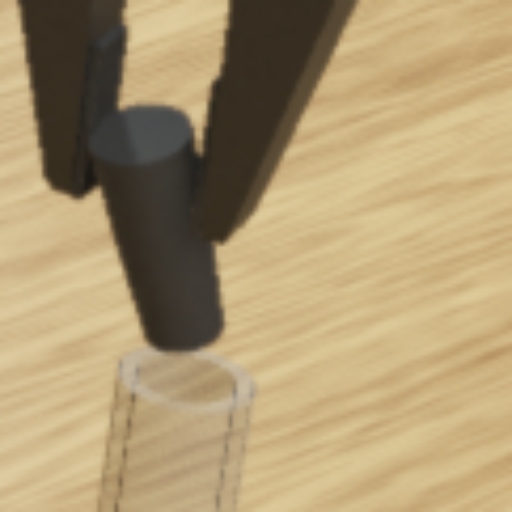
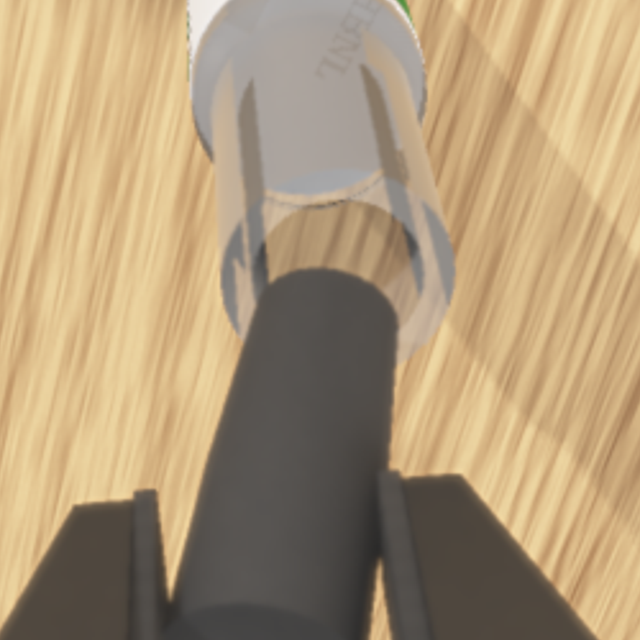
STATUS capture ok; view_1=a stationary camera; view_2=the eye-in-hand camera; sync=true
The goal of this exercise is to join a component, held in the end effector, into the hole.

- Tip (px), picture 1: [184, 328]

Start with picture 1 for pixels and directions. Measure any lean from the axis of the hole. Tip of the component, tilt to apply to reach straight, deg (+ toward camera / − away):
11°

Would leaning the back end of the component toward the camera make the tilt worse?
Yes
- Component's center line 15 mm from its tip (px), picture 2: [293, 497]
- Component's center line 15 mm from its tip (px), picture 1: [160, 224]
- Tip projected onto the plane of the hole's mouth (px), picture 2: [320, 279]
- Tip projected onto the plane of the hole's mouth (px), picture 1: [177, 374]
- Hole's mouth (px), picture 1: [186, 378]

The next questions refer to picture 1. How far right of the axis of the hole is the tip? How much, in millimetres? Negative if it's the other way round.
-1.1

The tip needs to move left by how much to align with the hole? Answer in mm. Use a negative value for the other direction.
-1.1

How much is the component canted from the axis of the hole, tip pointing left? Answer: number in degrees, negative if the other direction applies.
-17

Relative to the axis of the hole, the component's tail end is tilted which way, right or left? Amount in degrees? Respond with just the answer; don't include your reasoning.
17 degrees left
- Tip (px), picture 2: [326, 322]
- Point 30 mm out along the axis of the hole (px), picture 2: [377, 527]
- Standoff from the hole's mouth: 6.1 mm
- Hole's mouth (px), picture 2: [338, 279]
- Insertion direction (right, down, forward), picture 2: [-0.05, -0.58, 0.81]

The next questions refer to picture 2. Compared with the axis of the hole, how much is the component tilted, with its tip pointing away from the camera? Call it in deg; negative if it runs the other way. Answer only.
-15

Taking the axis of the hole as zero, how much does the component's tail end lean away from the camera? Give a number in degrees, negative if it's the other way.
+15
